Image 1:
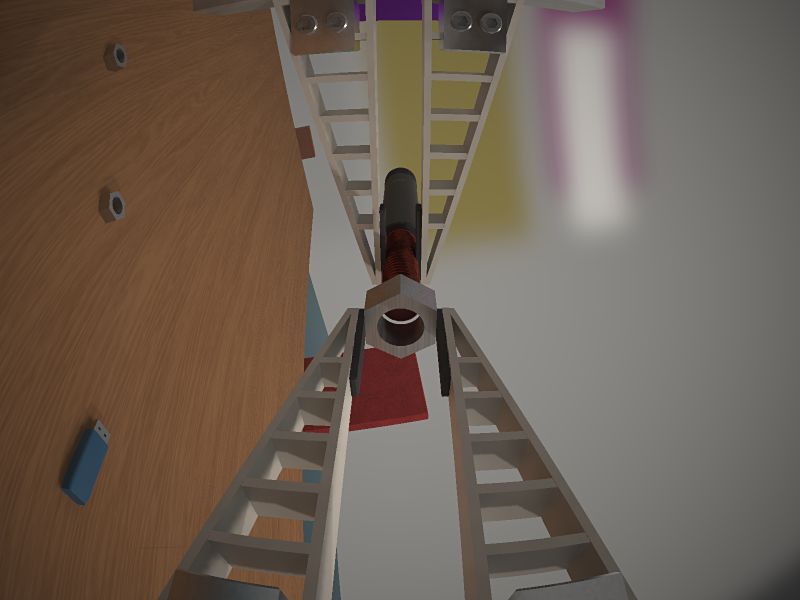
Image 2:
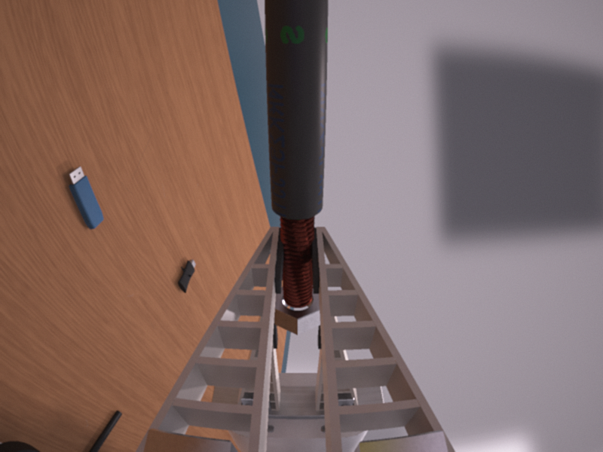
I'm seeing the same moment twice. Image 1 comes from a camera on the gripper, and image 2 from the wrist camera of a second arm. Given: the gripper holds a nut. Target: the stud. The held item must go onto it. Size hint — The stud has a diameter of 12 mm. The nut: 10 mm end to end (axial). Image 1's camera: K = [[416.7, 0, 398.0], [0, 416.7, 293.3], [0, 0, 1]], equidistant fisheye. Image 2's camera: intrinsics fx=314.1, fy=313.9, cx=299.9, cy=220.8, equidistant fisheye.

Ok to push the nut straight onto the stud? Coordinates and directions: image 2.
Yes. It's lined up and straight, so slide it straight on.
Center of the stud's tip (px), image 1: (400, 306)
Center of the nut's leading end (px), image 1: (400, 306)
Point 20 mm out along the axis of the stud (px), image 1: (401, 351)
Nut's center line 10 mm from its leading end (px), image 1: (400, 327)
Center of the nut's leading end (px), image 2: (297, 298)
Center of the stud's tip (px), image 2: (297, 298)
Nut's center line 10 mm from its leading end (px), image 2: (297, 314)
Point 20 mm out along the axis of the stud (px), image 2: (298, 328)
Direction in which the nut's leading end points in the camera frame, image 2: [0.01, -0.84, -0.54]
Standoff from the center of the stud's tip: 0.2 mm
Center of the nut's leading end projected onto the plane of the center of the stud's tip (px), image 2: (297, 298)
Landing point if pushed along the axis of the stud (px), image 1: (400, 306)
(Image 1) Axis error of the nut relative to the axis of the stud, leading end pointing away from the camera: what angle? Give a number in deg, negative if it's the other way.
0
